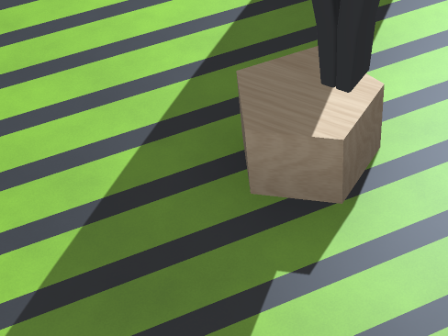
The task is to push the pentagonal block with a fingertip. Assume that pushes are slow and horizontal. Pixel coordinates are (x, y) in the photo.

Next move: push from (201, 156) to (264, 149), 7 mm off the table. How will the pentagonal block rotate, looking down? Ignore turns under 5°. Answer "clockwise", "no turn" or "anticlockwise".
no turn
